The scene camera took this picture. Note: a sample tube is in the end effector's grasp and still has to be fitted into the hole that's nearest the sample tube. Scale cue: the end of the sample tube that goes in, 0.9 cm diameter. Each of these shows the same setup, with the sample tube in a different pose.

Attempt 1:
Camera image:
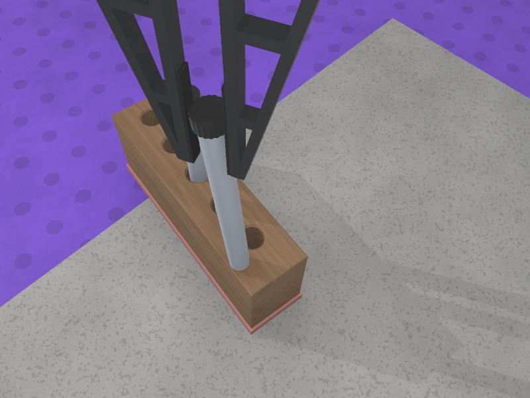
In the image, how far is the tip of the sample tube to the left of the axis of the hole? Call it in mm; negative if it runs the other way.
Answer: 5.7
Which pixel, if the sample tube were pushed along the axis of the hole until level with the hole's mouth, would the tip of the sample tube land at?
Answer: [239, 263]
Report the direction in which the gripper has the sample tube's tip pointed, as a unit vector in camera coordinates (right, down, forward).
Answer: [0.04, 0.53, 0.85]
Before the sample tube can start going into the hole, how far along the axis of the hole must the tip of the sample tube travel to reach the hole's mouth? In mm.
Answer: 1.6 mm

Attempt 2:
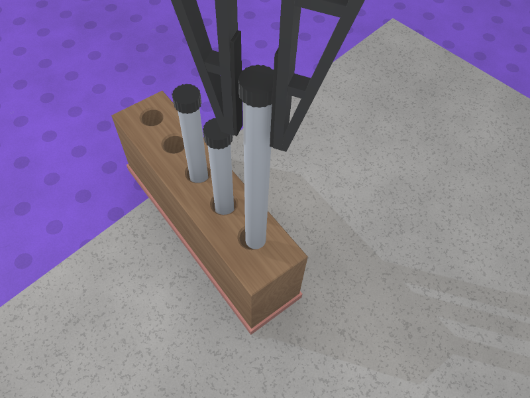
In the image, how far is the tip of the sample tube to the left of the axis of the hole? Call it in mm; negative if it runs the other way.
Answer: -1.6
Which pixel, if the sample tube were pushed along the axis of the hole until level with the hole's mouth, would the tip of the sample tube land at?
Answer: [255, 244]
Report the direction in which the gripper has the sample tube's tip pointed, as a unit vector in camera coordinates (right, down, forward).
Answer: [-0.03, 0.53, 0.84]
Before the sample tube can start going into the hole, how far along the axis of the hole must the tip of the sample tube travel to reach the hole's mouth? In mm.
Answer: 3.7 mm

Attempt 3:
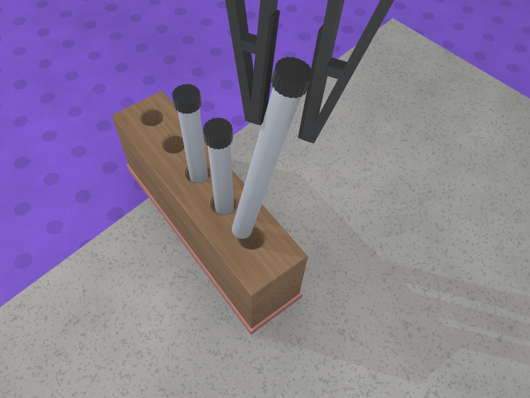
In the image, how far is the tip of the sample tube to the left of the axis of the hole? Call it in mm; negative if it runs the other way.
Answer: 4.8
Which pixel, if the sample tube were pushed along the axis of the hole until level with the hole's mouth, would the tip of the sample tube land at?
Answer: [241, 233]
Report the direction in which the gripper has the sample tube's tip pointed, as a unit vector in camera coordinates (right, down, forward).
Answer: [-0.20, 0.53, 0.82]
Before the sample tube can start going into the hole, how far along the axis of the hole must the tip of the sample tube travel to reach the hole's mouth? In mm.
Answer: 2.5 mm

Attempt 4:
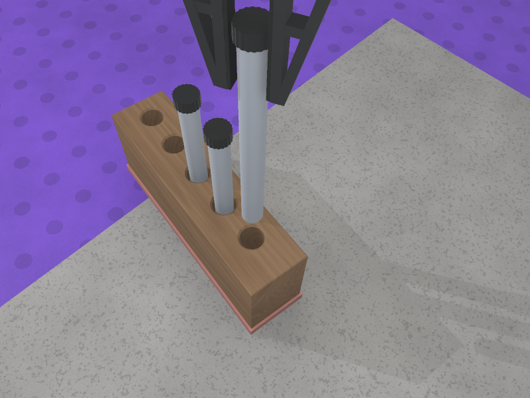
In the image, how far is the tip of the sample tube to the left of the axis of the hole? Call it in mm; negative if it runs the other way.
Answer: 0.0
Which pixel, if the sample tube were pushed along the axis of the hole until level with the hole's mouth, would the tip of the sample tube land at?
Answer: [252, 237]
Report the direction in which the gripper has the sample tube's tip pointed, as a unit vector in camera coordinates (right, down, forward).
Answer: [-0.03, 0.53, 0.84]
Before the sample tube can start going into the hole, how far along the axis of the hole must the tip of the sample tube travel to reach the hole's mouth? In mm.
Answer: 19.6 mm

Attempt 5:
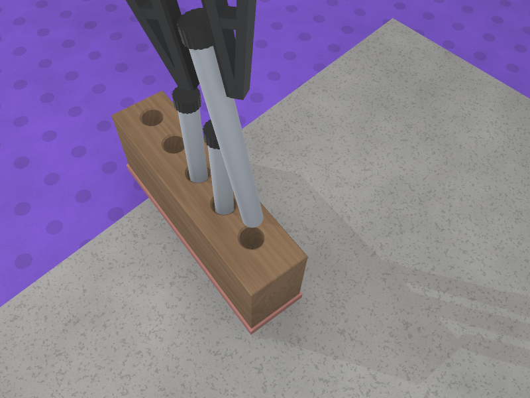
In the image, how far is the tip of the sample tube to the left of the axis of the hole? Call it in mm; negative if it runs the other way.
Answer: -0.4
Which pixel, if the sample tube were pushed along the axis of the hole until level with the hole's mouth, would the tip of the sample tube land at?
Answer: [253, 237]
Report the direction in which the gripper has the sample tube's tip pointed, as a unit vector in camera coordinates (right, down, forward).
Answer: [0.14, 0.59, 0.80]
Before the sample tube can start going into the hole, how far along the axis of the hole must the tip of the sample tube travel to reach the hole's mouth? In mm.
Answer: 15.9 mm

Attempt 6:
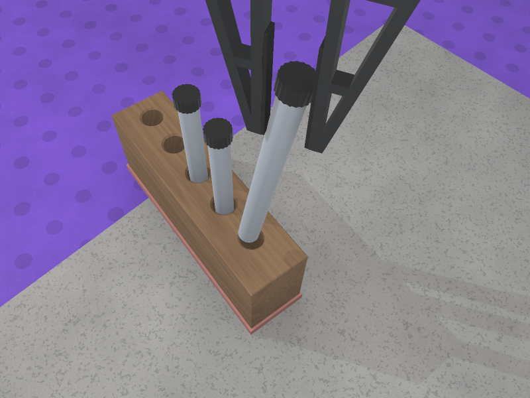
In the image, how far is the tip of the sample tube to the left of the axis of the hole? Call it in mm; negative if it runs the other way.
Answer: 1.7
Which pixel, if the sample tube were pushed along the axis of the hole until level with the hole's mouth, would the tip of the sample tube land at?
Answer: [248, 245]
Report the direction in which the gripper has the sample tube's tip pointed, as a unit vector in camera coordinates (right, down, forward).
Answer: [-0.16, 0.48, 0.86]
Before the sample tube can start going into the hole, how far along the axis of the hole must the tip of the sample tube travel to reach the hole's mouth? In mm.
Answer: 11.2 mm

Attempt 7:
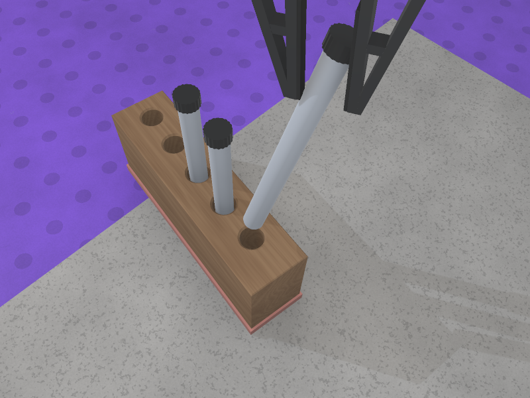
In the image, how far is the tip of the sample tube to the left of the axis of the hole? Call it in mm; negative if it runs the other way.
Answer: -0.2
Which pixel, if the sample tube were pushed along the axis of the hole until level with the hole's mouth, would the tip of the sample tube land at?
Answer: [252, 235]
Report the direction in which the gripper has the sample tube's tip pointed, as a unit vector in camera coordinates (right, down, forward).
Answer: [-0.30, 0.57, 0.76]
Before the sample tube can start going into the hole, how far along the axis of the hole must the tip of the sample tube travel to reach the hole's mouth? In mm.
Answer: 13.0 mm

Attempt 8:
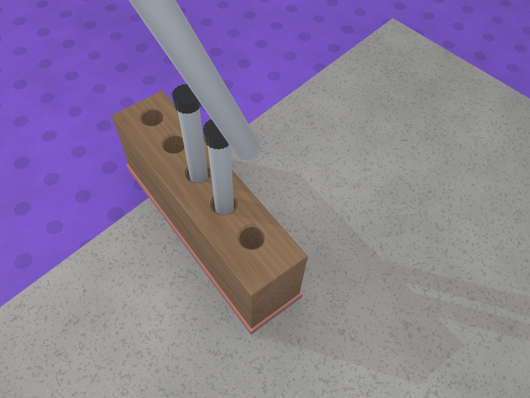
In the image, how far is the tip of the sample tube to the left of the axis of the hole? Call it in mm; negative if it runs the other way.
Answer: 1.3
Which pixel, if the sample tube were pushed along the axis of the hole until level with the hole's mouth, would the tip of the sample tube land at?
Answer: [249, 234]
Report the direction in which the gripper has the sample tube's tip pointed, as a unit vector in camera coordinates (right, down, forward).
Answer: [0.30, 0.42, 0.86]
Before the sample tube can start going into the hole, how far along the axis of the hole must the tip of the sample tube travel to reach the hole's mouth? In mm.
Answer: 61.4 mm
